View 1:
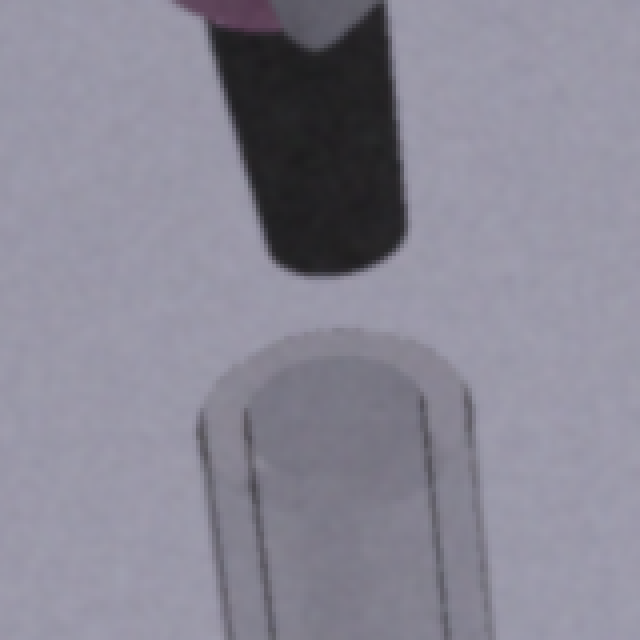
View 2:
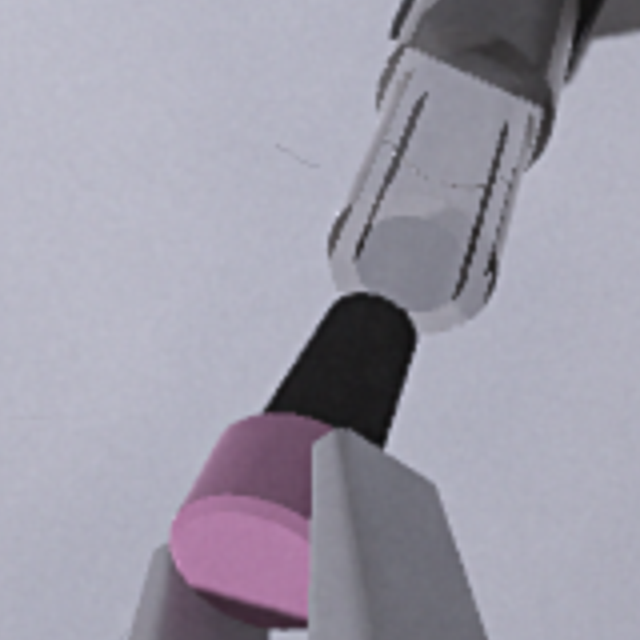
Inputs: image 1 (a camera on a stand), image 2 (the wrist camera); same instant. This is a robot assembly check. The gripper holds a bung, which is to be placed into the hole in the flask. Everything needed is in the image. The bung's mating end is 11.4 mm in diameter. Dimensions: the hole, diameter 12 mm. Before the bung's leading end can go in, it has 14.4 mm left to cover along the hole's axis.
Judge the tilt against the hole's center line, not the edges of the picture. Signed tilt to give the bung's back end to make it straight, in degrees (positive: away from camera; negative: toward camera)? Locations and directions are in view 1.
-4.8°
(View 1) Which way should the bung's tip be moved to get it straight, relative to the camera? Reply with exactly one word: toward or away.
away
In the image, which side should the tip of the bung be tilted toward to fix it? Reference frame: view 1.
Left
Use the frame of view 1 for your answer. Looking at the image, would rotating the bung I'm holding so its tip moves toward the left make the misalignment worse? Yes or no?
No
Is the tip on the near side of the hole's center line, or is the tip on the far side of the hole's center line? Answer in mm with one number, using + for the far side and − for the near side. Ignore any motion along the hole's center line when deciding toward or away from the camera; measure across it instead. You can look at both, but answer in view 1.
+1
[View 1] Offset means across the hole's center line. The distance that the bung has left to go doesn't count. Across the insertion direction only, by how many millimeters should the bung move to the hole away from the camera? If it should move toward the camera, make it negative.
-1 mm
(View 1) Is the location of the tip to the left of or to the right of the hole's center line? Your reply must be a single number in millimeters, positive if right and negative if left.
+2
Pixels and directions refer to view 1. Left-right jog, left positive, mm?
2 mm
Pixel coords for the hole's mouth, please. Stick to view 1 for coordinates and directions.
(334, 416)
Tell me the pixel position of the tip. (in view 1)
(337, 235)
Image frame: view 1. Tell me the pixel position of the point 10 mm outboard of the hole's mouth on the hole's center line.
(321, 300)
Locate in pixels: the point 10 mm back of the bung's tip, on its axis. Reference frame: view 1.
(313, 107)
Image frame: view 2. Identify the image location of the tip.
(371, 330)
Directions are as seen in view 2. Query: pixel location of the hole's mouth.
(410, 265)
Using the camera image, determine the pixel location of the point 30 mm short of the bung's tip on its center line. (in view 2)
(267, 548)
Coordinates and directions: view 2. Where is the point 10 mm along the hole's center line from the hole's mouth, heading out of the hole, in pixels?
(391, 318)
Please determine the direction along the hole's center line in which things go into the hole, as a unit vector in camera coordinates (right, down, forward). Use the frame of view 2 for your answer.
[0.27, -0.38, 0.88]
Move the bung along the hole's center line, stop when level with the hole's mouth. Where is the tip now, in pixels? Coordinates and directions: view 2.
(399, 253)
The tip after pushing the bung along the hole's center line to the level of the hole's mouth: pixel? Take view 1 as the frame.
(356, 403)
